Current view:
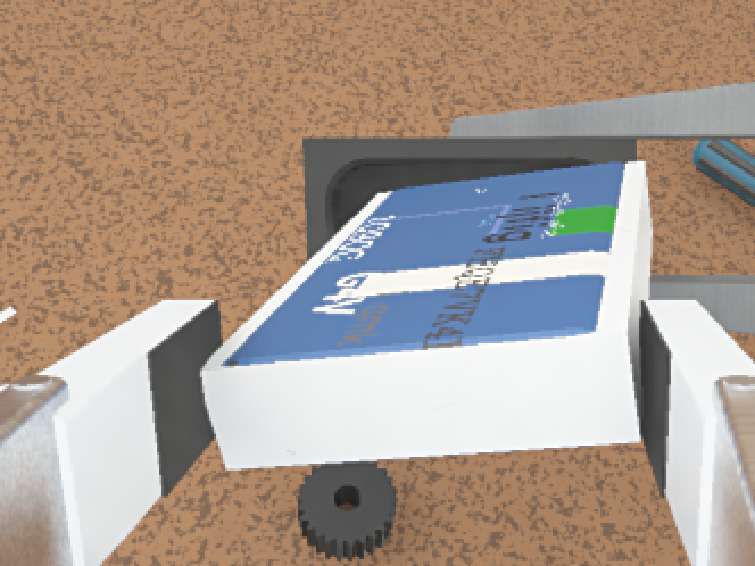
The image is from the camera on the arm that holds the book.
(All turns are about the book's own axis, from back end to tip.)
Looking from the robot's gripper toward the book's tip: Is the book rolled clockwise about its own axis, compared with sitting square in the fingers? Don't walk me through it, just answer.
No
